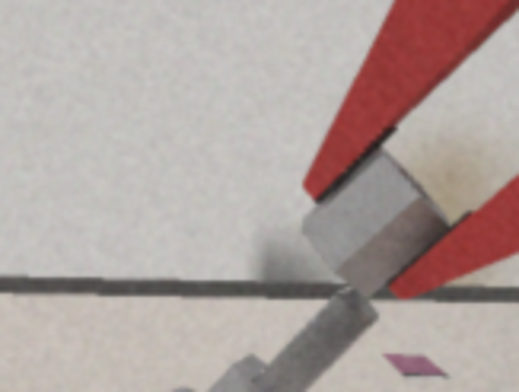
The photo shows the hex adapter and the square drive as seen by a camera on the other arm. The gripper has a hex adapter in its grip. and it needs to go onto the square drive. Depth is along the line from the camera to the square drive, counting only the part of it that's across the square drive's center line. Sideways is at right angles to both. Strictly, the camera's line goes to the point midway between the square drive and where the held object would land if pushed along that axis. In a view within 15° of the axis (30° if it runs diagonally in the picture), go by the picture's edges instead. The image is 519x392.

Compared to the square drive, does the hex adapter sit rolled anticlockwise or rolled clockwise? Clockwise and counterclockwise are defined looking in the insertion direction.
Anticlockwise
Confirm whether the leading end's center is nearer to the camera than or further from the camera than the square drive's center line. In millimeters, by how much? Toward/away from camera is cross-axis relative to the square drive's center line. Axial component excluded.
Unclear from this view: probably between 1 mm nearer and 12 mm further. I'd look again from closer, or from another side.
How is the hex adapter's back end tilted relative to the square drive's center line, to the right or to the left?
Right
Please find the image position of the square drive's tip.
[362, 302]
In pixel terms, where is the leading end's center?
[333, 257]
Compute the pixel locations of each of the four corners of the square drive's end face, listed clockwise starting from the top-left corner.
[343, 291], [353, 286], [380, 313], [370, 319]
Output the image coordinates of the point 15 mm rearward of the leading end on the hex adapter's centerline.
[374, 221]
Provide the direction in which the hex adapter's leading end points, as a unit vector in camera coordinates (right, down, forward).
[-0.70, 0.64, 0.31]
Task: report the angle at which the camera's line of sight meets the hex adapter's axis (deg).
79
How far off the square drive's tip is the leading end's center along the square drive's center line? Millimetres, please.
3 mm
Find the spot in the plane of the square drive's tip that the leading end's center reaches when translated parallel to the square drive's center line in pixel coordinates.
[327, 264]
